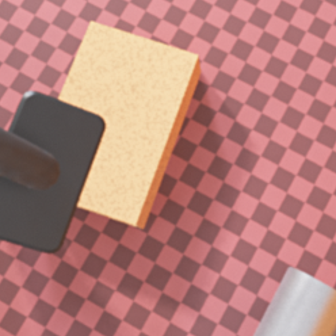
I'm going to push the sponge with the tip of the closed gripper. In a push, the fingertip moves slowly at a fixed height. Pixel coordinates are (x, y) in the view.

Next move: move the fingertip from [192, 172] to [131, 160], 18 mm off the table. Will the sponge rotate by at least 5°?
Yes

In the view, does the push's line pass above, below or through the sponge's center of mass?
Below it

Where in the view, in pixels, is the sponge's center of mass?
[117, 125]
